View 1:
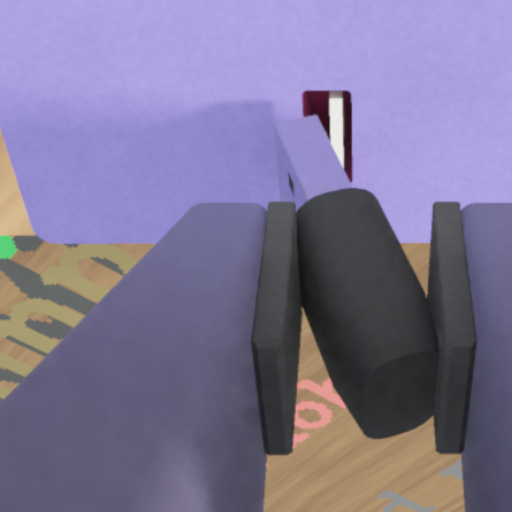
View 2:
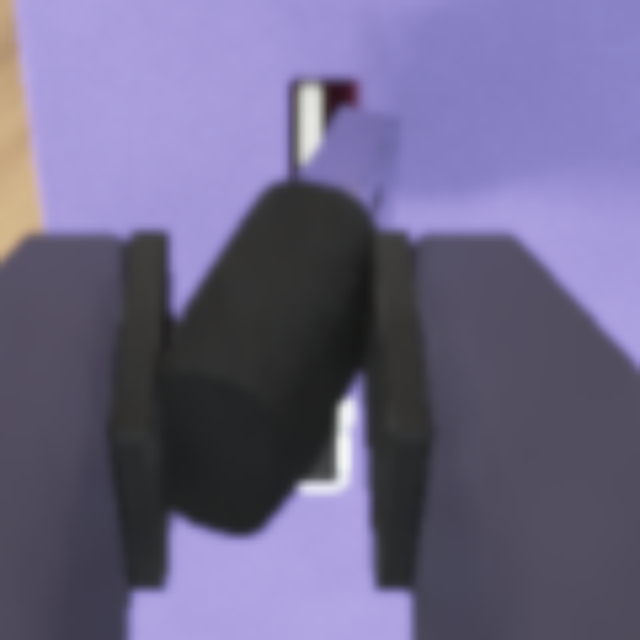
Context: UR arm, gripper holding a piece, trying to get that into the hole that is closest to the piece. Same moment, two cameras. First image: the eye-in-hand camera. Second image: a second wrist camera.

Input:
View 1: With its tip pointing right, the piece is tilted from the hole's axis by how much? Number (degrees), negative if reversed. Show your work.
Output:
Tip at (297, 160)
30 mm back along its center line: (401, 394)
If it were straight, that would be at (277, 391)
The difference has a component of 125.2 px right
At about 12.3 px/mm, that's 125.2 / 12.3 = 10.2 mm
Its back end leans asin(10.2 / 30) = 20° that way, so its tip points left
So: -20

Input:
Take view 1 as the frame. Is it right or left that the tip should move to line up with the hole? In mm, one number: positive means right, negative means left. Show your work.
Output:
Tip at (297, 160), hole at (328, 139)
Gap along the axis ≈ 3.9 mm
Pushed straight in, it lands at (299, 138)
Its miss has a component of 28.7 px left
Scale that way ≈ 9.3 px/mm
Offset = 28.7 / 9.3 = 3.1 mm
So: 3.1

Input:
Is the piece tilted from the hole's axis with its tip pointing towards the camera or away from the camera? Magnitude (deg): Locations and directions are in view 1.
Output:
Towards, 4°

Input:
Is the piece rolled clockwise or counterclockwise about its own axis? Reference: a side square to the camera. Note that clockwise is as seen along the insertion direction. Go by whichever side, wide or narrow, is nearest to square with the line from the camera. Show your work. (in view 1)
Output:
Across its tip, its midline runs from (276, 165) to (318, 156)
Square to the camera, that would run from (277, 169) to (317, 152)
So it's rolled about 15° clockwise
So: Clockwise
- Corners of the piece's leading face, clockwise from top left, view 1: (273, 122), (317, 112), (319, 196), (279, 205)
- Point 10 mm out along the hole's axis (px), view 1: (325, 198)
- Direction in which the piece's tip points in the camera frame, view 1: [-0.35, -0.68, 0.65]
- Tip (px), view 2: (366, 182)
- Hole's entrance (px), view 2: (322, 148)
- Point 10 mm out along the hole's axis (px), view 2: (326, 235)
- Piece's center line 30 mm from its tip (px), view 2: (214, 456)
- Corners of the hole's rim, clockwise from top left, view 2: (288, 77), (360, 77), (353, 215), (287, 214)
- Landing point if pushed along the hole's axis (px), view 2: (363, 150)

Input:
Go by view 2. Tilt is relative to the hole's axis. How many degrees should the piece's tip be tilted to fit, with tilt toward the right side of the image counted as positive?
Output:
-19°

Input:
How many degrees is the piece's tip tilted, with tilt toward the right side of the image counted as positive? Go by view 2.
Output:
19°

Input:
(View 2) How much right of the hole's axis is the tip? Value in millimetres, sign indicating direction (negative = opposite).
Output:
3.1
